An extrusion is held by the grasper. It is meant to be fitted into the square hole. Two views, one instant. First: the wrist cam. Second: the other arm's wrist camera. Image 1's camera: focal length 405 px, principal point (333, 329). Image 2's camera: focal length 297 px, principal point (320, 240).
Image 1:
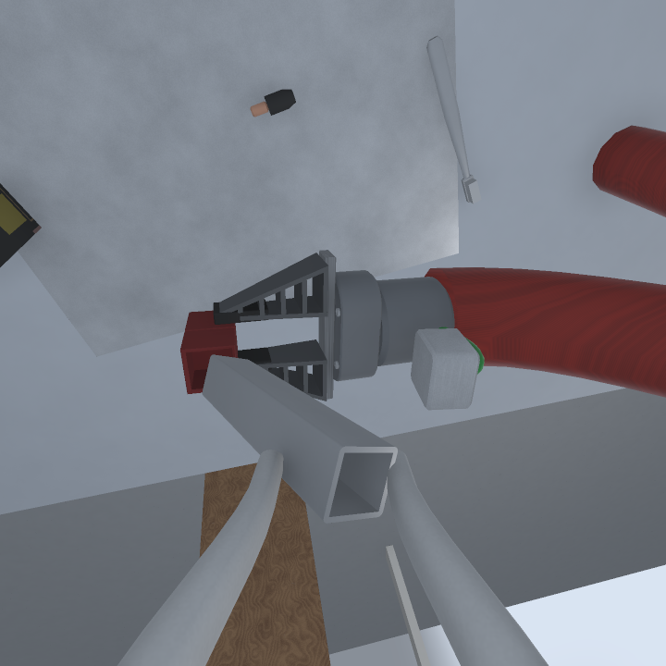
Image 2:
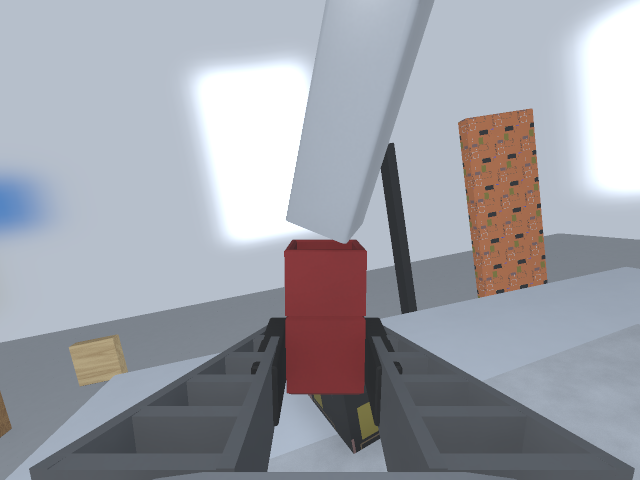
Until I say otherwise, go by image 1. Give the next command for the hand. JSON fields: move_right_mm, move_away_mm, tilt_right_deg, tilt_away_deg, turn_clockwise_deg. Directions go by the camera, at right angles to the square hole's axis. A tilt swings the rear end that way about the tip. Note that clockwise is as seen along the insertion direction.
{"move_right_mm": -7.7, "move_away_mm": 1.4, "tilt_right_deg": -18, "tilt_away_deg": 16, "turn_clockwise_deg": -21}
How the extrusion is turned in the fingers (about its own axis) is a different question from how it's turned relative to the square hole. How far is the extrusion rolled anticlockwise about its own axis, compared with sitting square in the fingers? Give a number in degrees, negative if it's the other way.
-16
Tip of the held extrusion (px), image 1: (226, 377)
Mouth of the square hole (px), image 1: (210, 370)
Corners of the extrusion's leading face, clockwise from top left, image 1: (210, 354), (250, 359), (241, 398), (201, 395)
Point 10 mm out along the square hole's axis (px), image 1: (209, 381)
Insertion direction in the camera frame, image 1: [-0.22, -0.42, 0.88]
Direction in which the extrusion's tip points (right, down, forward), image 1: [-0.54, -0.16, 0.82]
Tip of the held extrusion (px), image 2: (326, 221)
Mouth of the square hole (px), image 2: (324, 243)
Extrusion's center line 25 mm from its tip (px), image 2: (346, 141)
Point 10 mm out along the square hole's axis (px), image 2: (325, 215)
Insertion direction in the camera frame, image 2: [0.00, 0.99, 0.13]
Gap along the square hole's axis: 8.5 mm
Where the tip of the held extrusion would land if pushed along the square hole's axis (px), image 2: (326, 247)
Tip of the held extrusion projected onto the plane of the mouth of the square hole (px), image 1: (226, 368)
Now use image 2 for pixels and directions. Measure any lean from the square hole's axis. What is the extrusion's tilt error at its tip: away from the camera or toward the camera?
The tip is off by 21° away from the camera.
